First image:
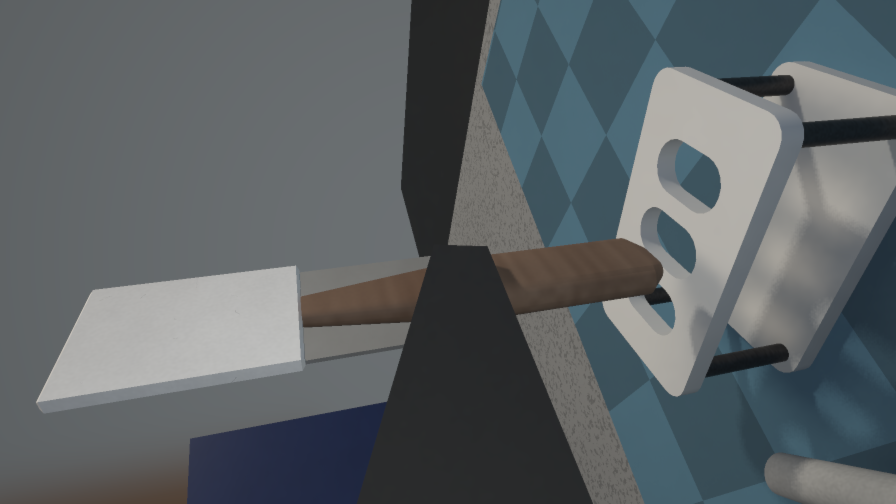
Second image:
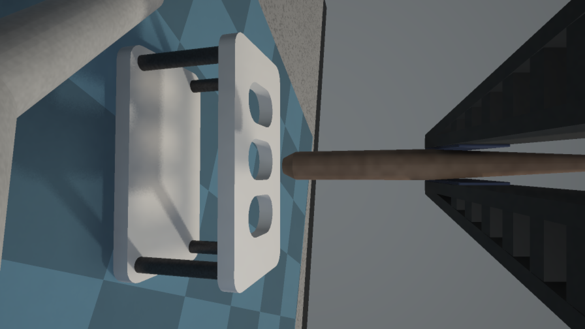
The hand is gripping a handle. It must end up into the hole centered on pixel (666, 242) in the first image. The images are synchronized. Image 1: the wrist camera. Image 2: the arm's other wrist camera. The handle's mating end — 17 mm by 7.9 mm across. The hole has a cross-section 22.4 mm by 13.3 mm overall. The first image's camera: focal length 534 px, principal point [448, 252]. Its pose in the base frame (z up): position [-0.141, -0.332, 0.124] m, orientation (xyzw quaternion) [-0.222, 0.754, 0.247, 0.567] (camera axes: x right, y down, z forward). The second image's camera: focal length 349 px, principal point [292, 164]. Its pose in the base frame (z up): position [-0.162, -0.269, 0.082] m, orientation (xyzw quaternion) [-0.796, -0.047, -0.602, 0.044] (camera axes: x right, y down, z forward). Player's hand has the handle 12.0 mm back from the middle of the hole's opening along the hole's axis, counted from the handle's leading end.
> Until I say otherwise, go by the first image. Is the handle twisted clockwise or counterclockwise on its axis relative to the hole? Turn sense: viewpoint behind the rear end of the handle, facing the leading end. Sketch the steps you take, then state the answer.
Across its leading end, its midline runs from [647, 271] to [651, 254]
Matched to the hole, that would run from [647, 271] to [652, 254]
So it's rolled about 2° counterclockwise
Answer: counterclockwise
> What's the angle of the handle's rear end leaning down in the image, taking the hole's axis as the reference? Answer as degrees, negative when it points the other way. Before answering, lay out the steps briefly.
Leading end at [649, 263]
50 mm back along its center line: [436, 293]
If it were straight, that would be at [436, 293]
The difference has a component of 0.7 px up in the image
At about 4.89 px/mm, that's 0.7 / 4.89 = 0.1 mm
Its rear end leans asin(0.1 / 50) = 0° that way
Answer: 0
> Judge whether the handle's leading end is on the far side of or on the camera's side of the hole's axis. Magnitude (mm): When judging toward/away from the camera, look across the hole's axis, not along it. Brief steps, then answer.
The first image: leading end at [649, 263], hole at [666, 242]
The second image: leading end at [287, 165], hole at [261, 160]
Let g be the gap along the axis, d the offset away from the first image's camera, and s the offset downward in the first image
s ≈ 4.4 mm
In the first image it looks 4.1 mm out along the axis: 0.81 g + 0.58 d - 0.01 s = 4.1
In the second image it looks 1.8 mm across the axis (down is positive): -0.57 d - 0.82 s = 1.8
Solving: g = 11.9 mm, d = -9.5 mm
Answer: camera's side, 9.5 mm
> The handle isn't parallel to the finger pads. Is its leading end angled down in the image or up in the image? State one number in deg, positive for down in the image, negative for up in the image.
-1
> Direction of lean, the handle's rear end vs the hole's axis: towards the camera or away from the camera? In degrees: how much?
0°
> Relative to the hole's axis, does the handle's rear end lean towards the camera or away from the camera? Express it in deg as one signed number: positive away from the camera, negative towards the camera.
0
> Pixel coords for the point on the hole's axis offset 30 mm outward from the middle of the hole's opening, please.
[556, 256]
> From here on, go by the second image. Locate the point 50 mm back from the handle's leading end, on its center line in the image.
[473, 164]
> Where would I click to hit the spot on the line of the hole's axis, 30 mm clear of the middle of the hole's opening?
[352, 158]
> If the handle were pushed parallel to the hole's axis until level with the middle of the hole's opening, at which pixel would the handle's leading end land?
[249, 166]
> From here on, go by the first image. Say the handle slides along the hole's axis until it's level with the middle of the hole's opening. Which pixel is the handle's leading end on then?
[694, 256]
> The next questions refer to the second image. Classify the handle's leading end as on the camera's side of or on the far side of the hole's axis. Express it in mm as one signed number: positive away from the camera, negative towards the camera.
-10.3
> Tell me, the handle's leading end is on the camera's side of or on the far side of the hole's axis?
camera's side
